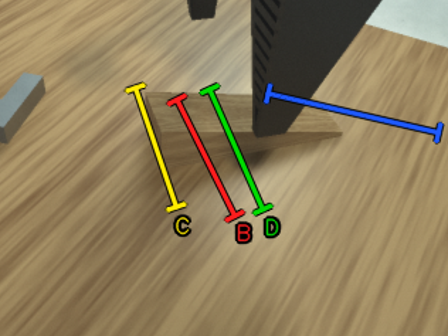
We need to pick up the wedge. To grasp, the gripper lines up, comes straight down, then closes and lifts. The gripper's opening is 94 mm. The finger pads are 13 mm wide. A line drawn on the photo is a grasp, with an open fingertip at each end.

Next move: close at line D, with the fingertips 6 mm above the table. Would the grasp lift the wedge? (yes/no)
yes
